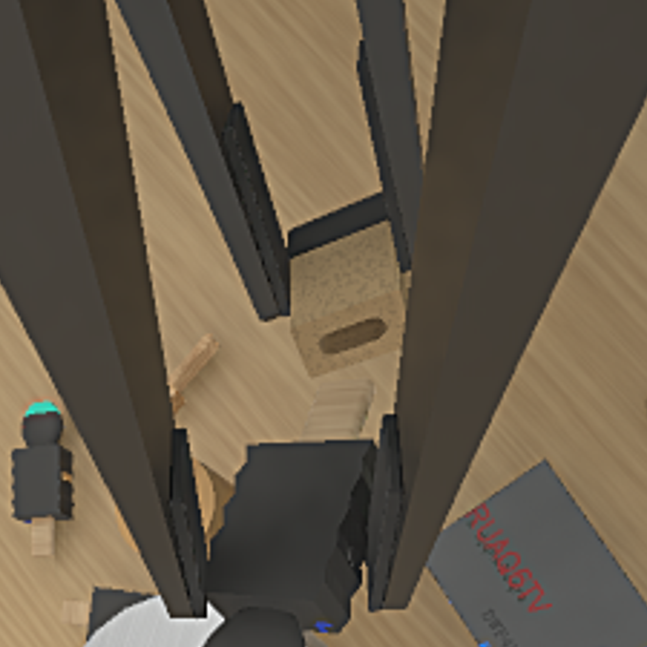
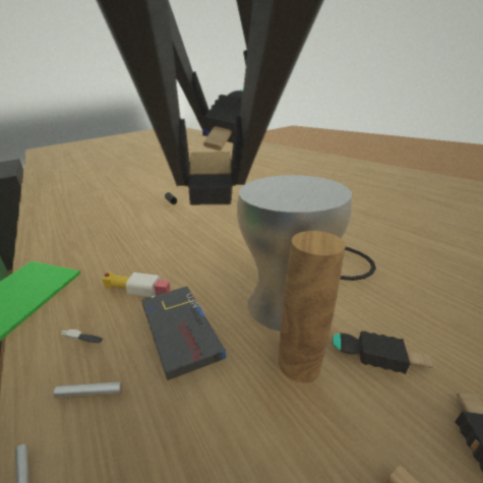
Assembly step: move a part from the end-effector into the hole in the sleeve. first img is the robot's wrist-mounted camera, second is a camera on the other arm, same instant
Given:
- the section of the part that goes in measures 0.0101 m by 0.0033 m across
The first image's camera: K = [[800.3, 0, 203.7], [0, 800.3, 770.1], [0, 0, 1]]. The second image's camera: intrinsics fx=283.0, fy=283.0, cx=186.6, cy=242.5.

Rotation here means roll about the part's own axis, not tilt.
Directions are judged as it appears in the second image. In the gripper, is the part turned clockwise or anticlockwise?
clockwise

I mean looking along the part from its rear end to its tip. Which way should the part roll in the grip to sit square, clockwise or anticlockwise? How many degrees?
clockwise, 24 deg

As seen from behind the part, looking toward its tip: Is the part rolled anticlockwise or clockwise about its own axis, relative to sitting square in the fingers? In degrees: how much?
anticlockwise, 24 deg
